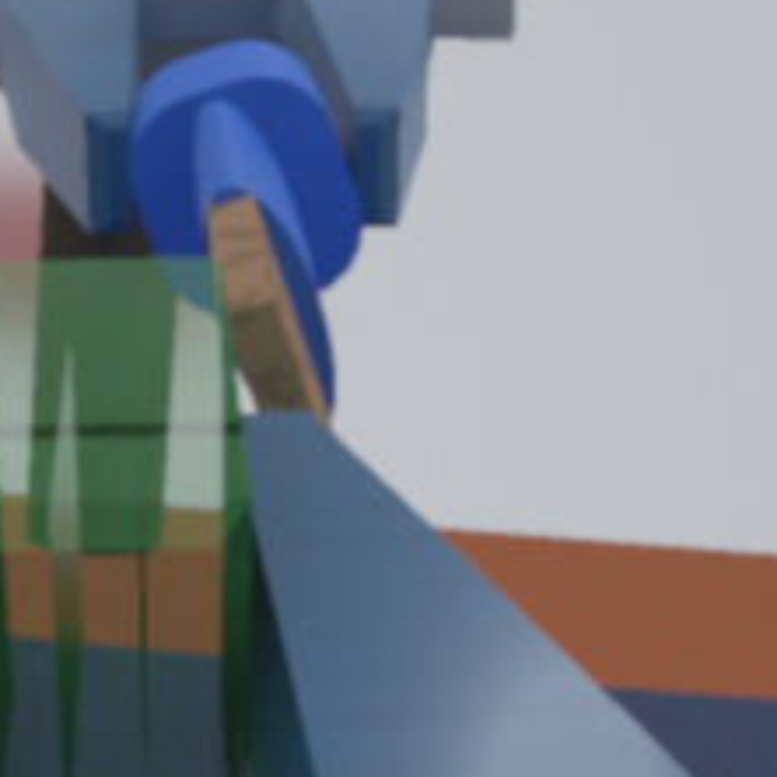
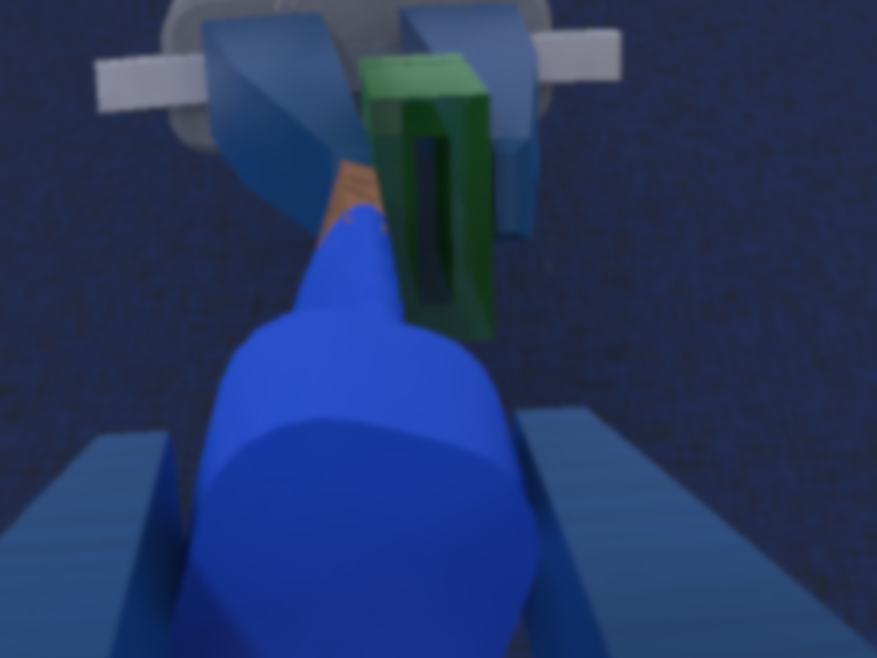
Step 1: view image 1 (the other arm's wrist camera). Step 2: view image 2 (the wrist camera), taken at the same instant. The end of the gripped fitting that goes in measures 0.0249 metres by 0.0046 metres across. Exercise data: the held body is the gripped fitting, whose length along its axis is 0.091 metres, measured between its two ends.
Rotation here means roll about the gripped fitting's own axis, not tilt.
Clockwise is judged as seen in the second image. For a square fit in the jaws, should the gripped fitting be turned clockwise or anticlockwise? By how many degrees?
19 degrees anticlockwise
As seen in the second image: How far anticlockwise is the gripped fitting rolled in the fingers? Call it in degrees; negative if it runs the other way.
-19
